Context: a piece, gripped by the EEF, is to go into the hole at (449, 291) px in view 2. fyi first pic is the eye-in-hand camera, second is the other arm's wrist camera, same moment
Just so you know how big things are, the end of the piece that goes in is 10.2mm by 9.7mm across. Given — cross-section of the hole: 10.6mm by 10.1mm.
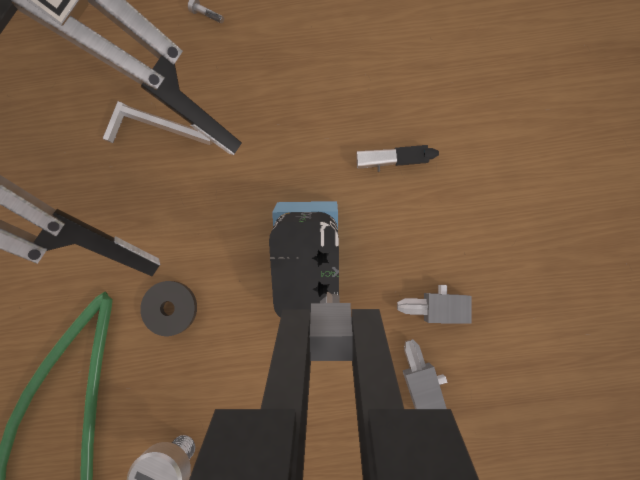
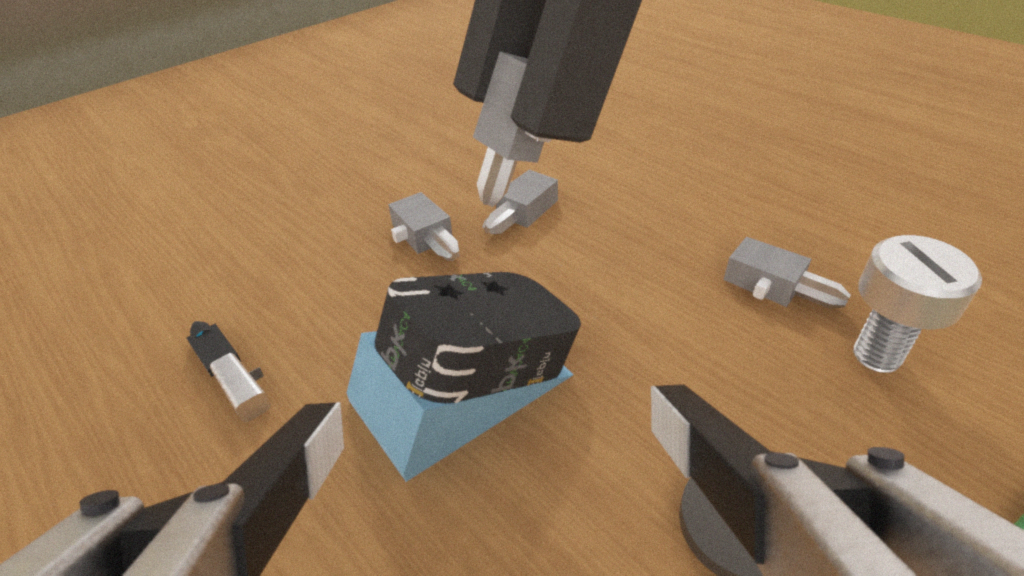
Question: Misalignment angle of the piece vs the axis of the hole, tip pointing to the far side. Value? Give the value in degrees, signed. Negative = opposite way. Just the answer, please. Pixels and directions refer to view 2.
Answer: 0
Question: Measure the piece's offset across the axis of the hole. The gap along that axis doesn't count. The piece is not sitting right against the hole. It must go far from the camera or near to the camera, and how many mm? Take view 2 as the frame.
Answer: Near to the camera, by 10.0 mm.
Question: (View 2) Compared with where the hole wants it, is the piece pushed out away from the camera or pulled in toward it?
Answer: Pushed out
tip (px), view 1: (330, 296)
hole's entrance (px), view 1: (321, 258)
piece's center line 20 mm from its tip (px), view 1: (330, 317)
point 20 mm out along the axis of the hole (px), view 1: (320, 272)
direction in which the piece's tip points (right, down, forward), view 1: [0.02, -0.34, 0.94]
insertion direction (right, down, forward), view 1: [0.02, -0.34, 0.94]
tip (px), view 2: (487, 203)
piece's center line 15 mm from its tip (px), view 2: (501, 159)
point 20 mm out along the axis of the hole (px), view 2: (465, 236)
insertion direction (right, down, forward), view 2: [-0.31, 0.85, 0.42]
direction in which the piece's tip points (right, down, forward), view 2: [-0.31, 0.85, 0.42]
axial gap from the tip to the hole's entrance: 29.3 mm
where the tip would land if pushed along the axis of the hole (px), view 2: (462, 281)
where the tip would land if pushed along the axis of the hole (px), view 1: (330, 272)
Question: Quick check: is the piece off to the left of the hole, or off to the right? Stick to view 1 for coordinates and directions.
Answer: It's off to the right.
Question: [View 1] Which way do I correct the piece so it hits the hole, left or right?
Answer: left
